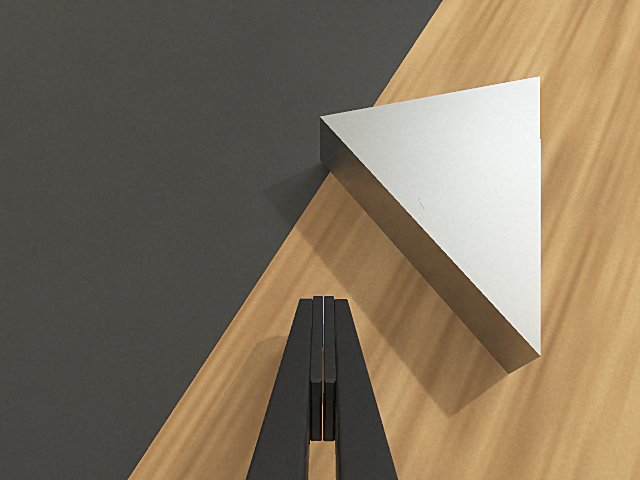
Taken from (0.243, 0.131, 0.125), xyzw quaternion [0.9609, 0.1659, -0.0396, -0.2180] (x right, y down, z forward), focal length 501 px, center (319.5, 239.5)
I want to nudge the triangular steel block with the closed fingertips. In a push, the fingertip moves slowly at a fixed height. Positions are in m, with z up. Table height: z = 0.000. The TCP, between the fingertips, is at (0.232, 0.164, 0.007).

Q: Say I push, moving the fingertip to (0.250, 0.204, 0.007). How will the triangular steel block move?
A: It slides along with almost no turn.

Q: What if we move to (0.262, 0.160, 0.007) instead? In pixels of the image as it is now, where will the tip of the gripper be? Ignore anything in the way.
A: (440, 377)

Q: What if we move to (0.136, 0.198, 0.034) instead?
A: (7, 42)
